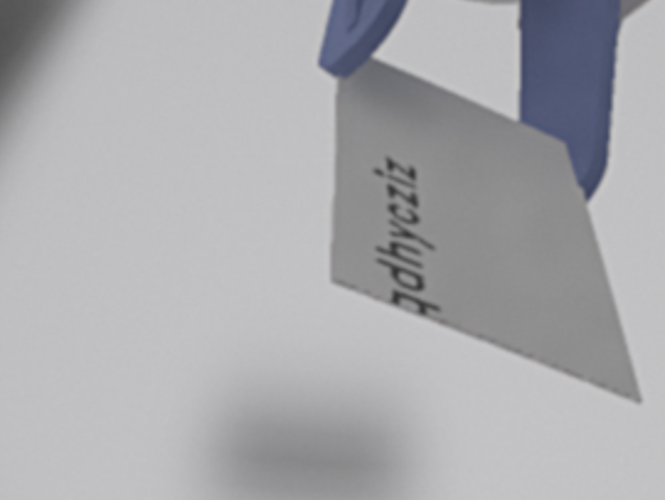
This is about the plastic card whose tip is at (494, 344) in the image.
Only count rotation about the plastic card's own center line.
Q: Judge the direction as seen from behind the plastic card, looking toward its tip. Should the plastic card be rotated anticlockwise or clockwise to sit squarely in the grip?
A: anticlockwise
